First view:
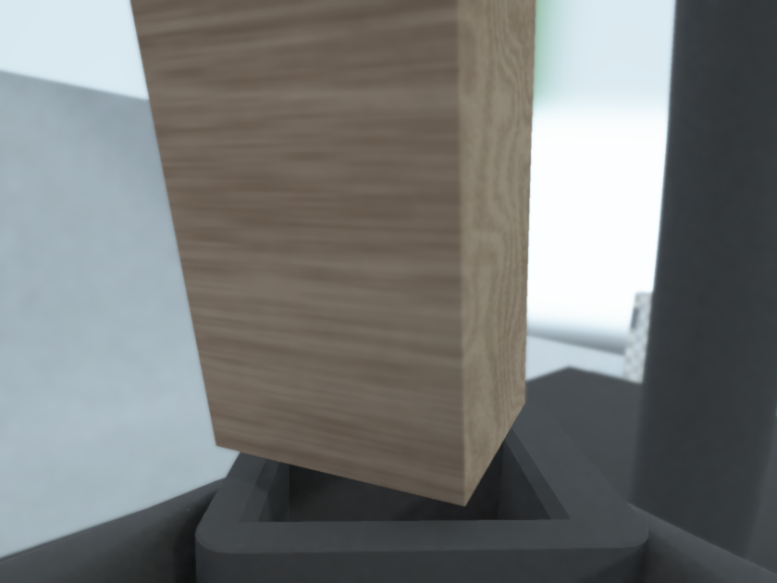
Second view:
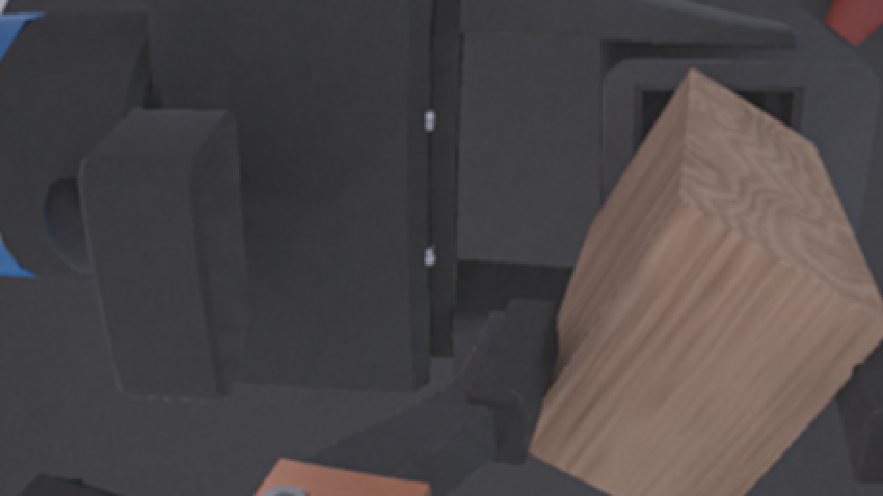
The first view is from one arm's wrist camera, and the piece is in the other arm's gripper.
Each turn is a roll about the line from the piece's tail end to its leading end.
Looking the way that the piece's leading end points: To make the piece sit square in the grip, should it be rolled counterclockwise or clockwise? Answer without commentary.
Counterclockwise
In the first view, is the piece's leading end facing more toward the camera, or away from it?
Away
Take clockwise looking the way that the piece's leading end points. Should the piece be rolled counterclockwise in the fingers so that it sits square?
Yes
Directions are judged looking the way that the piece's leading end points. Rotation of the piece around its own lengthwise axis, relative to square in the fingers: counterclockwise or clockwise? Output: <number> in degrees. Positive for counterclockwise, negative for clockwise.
-29
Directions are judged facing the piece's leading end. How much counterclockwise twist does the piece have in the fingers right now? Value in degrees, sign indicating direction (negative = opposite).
29
